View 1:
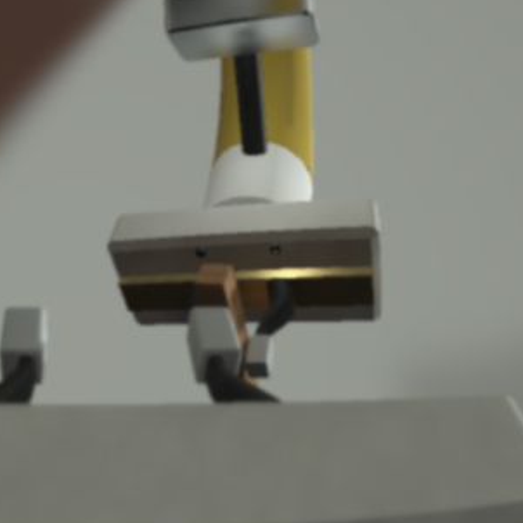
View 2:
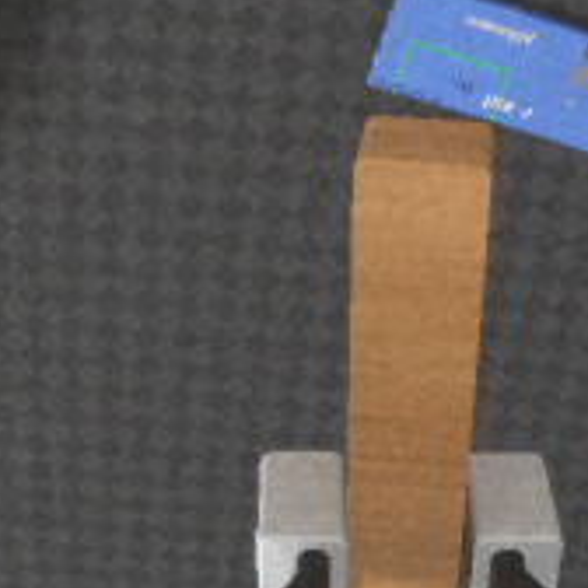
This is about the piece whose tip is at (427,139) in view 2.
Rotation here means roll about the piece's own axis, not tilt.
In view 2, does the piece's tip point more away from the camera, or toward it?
Toward

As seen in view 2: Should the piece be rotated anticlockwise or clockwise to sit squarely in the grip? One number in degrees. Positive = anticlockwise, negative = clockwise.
8
